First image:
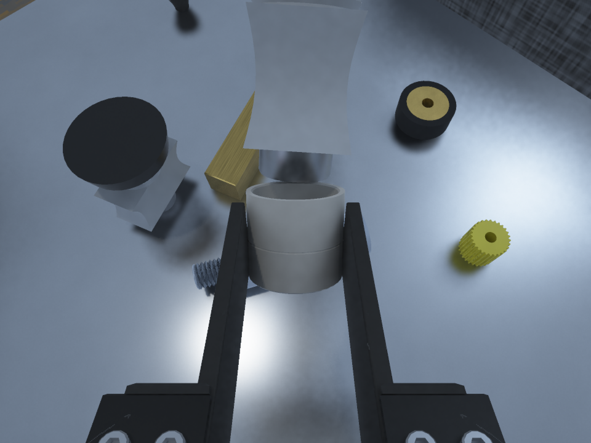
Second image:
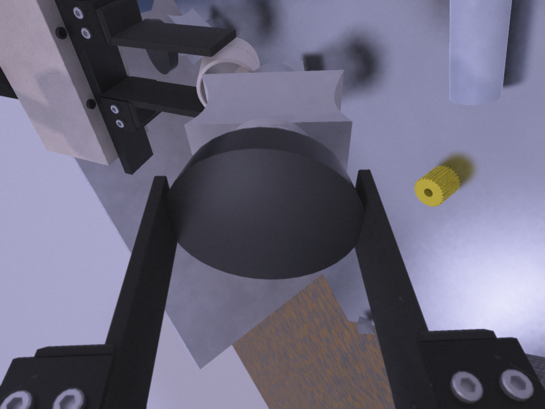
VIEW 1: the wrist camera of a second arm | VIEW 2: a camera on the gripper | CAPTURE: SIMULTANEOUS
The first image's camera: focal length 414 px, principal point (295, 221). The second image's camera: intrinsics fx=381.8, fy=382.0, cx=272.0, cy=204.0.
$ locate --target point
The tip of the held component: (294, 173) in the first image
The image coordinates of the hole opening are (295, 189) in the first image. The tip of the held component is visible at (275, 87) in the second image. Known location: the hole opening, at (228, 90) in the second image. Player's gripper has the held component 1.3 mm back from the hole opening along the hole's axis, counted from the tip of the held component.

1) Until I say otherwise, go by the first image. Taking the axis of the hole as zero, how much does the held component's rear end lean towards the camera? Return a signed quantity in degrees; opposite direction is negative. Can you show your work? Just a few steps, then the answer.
If it were straight, the held component would be seen about 81° from end-on
It's seen about 76° from end-on
Its rear end leans 81 - 76 = 5° nearer to the camera, so its leading end points further from the camera
Final answer: 5

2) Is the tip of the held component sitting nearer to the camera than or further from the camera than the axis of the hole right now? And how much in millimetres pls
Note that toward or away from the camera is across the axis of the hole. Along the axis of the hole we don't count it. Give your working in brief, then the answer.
The first image: leading end at (294, 173), hole at (295, 189)
The second image: leading end at (275, 87), hole at (228, 90)
Let g be the gap along the axis, d the offset away from the first image's camera, and s the offset to the right in the first image
s ≈ -0.2 mm
In the first image it looks 5.0 mm out along the axis: 0.98 g + 0.2 d = 5.0
In the second image it looks 18.3 mm across the axis (right is positive): 0.97 d + 0.22 s = 18.3
Solving: g = 1.2 mm, d = 18.9 mm
Final answer: Further, 18.9 mm

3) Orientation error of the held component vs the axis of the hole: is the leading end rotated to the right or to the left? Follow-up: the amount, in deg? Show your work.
Leading end at (294, 173)
30 mm back along its center line: (301, 68)
If it were straight, that would be at (294, 68)
The difference has a component of 6.8 px to the right
At about 3.54 px/mm, that's 6.8 / 3.54 = 1.9 mm
Its rear end leans asin(1.9 / 30) = 4° that way, so its leading end points to the left
Final answer: Left, 4 deg
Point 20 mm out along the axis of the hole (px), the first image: (295, 110)
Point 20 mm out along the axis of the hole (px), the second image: (226, 115)
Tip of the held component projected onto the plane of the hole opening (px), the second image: (274, 86)
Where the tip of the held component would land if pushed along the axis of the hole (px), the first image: (294, 177)
